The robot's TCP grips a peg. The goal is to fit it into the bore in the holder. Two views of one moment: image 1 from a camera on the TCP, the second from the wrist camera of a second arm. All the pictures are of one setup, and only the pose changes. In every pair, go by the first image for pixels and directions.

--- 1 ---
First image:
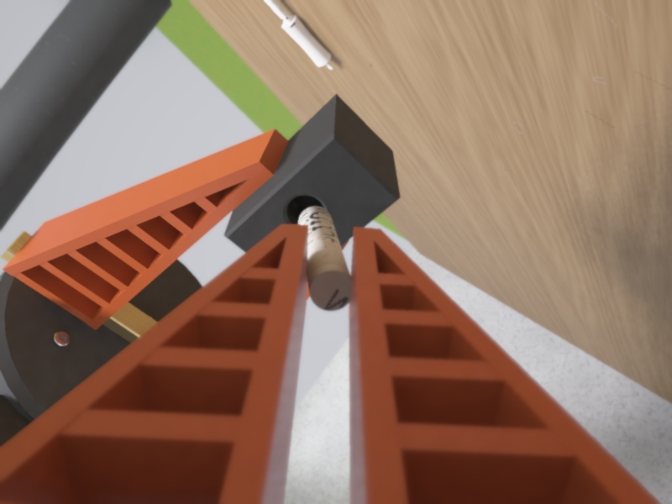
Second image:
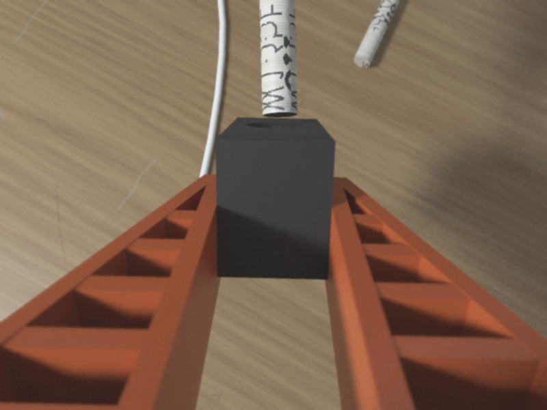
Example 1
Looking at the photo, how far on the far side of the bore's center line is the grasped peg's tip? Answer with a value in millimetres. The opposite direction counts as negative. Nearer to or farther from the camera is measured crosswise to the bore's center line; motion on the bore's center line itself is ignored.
0.6
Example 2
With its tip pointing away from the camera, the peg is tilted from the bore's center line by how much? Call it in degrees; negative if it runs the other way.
12
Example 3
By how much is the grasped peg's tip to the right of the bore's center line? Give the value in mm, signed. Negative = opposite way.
2.5

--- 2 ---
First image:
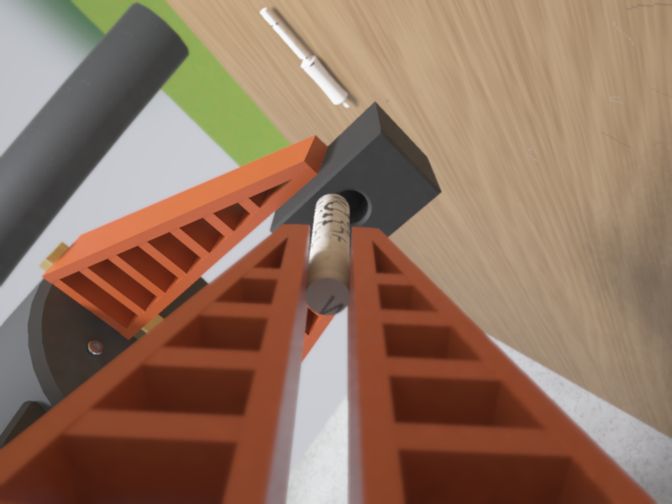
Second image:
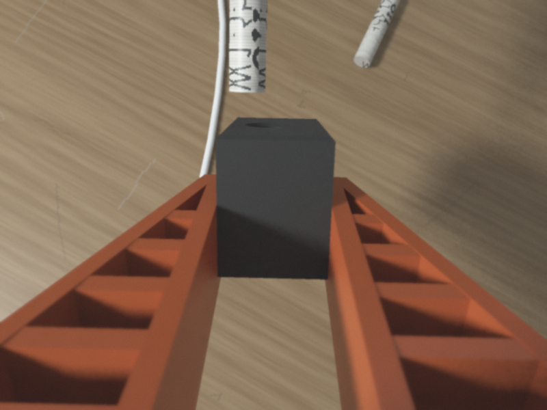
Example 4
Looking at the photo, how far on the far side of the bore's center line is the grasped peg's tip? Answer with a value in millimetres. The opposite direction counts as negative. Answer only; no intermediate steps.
-2.5
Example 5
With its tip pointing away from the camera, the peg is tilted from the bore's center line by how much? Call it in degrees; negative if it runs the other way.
-1
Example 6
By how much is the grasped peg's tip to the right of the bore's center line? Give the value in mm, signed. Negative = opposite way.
-4.0

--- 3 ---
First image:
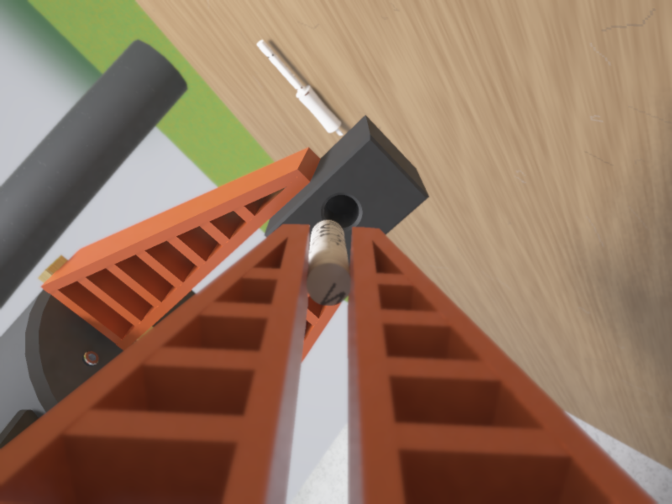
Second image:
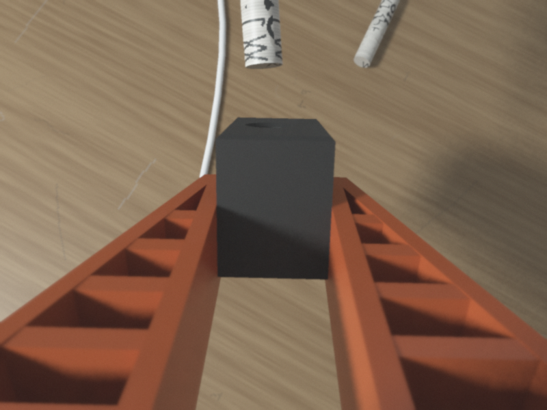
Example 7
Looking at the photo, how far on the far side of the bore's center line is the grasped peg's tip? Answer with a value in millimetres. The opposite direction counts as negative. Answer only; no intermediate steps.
1.6
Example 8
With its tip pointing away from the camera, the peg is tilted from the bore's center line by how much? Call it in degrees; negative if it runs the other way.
9
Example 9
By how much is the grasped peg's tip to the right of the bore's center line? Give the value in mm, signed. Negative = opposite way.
-3.1

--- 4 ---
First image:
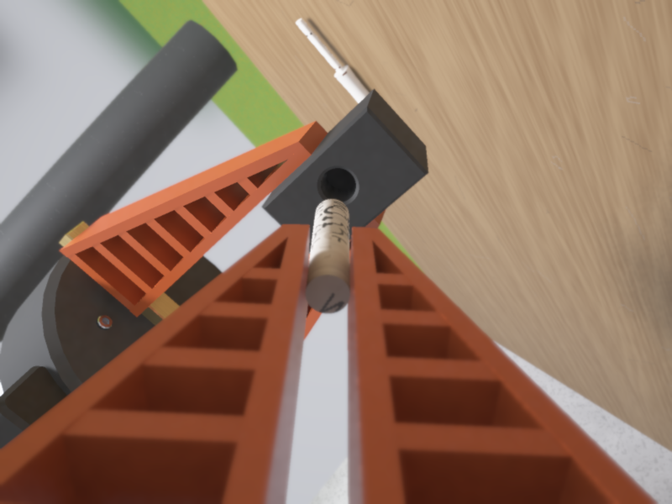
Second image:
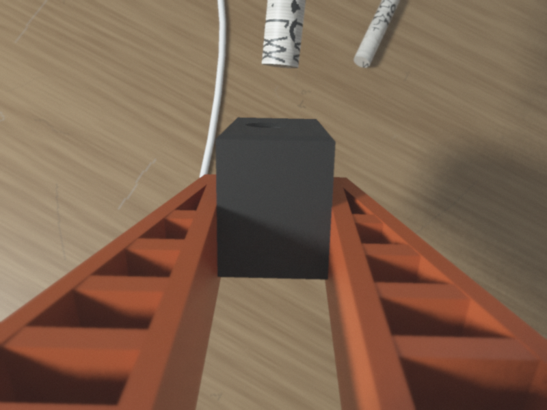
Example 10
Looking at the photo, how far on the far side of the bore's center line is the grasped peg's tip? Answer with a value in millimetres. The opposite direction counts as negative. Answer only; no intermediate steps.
2.6
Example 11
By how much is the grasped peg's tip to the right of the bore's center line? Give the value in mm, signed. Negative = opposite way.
1.0
